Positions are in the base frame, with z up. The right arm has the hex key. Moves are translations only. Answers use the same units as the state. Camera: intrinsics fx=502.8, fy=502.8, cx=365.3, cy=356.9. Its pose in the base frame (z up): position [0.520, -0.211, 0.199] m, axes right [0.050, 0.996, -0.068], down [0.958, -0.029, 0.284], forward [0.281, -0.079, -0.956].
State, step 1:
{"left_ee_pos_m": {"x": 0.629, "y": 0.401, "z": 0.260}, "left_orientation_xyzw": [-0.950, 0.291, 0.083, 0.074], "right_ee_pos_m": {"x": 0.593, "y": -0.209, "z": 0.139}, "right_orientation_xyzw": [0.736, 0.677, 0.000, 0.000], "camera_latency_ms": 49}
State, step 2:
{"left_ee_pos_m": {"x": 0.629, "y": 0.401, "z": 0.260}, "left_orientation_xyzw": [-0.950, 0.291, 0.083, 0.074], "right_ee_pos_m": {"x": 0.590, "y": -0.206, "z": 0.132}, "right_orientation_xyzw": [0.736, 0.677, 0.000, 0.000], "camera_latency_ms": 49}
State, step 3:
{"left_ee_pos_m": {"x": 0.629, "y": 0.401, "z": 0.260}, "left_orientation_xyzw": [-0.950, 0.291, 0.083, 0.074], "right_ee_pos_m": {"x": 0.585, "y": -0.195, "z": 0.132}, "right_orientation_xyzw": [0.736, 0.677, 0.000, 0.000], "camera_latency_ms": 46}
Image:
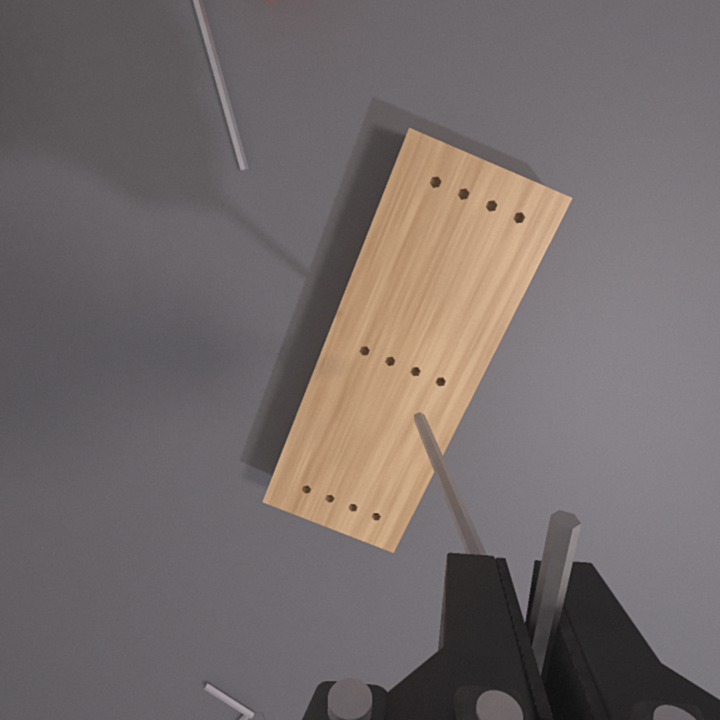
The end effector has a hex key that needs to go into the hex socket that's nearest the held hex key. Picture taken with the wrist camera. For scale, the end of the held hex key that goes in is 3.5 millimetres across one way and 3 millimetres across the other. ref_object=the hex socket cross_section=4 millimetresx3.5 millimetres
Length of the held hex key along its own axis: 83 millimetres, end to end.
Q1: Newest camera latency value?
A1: 46 ms
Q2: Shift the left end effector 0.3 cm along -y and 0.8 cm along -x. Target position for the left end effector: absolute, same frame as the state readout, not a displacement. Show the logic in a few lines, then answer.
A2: Now at {"x": 0.629, "y": 0.401, "z": 0.260}
Move by {"x": -0.008, "y": -0.003, "z": 0.000}
x: 0.629 - 0.008 = 0.621
y: 0.401 - 0.003 = 0.398
z: 0.260 + 0.000 = 0.260
So: {"x": 0.621, "y": 0.398, "z": 0.260}
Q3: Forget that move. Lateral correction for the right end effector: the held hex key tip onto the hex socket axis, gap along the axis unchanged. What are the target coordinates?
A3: {"x": 0.585, "y": -0.195, "z": 0.132}
